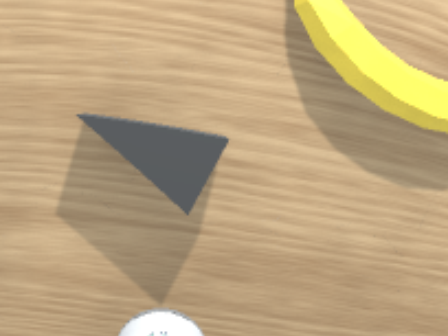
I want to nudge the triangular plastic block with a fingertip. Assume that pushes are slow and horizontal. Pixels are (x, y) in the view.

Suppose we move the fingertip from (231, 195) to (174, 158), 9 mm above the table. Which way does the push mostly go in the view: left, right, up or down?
left

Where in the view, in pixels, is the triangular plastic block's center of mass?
(165, 153)

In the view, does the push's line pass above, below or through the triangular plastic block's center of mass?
Through it

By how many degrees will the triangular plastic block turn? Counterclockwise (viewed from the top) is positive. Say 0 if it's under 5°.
0
